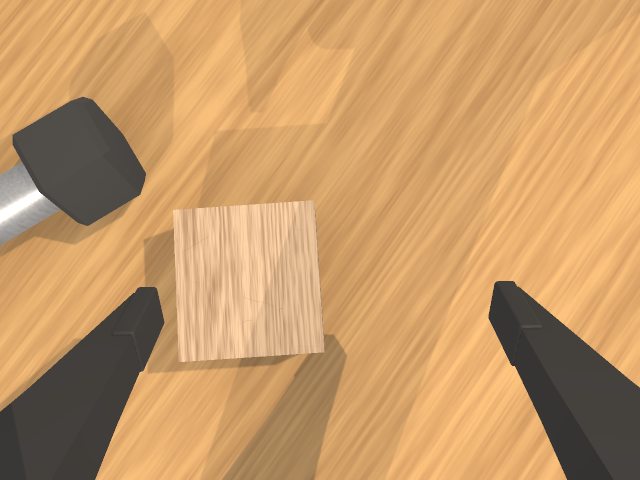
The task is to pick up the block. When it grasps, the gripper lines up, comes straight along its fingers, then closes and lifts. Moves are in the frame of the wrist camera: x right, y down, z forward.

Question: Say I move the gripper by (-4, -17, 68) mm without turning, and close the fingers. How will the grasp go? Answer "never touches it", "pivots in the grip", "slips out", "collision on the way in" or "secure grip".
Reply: collision on the way in

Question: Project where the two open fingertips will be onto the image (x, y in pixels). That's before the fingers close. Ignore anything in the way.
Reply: (202, 246) and (429, 242)

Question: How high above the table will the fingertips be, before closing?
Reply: 7 mm
